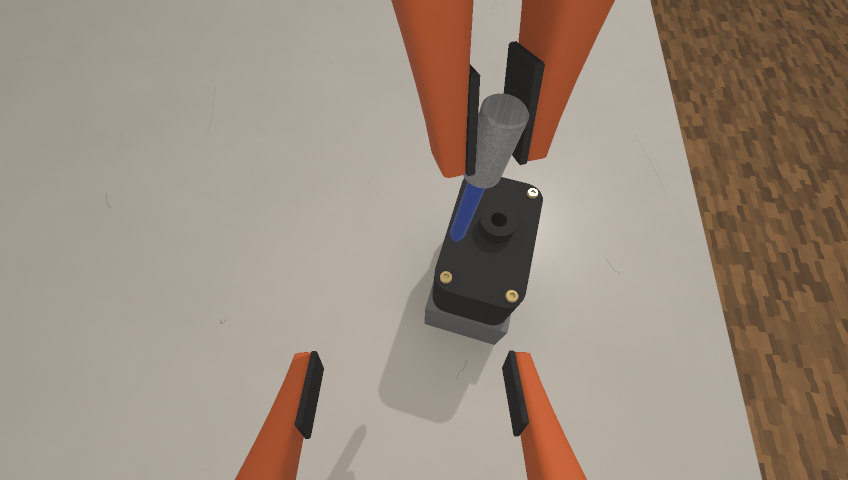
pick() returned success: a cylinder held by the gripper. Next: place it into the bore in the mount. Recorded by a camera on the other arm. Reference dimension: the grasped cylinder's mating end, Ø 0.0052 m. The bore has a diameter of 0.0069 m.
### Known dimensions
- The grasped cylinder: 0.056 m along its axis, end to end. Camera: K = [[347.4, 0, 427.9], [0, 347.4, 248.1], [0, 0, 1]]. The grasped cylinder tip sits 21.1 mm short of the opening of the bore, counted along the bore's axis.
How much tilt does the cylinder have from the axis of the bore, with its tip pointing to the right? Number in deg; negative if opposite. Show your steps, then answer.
Tip at (455, 237)
50 mm back along its center line: (497, 130)
If it were straight, that would be at (476, 134)
The difference has a component of 18.7 px to the right
At about 4.49 px/mm, that's 18.7 / 4.49 = 4.2 mm
Its back end leans asin(4.2 / 50) = 5° that way, so its tip points to the left
So: -5
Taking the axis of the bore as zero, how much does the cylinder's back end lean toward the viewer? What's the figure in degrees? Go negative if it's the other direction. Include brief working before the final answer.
Tip at (455, 237)
50 mm back along its center line: (497, 130)
If it were straight, that would be at (476, 134)
The difference has a component of 10.4 px away from the viewer
At about 3.41 px/mm, that's 10.4 / 3.41 = 3.0 mm
Its back end leans asin(3.0 / 50) = 3° that way, so its tip points toward the viewer
So: -3
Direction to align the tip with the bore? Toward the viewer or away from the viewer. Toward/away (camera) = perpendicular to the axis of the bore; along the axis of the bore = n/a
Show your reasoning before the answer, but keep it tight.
Tip at (455, 237), bore at (499, 219)
Gap along the axis ≈ 21.1 mm
Pushed straight in, it lands at (451, 261)
Its miss has a component of 54.1 px toward the viewer
Scale that way ≈ 2.11 px/mm
Offset = 54.1 / 2.11 = 25.6 mm
So: Away
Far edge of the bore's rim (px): (500, 213)
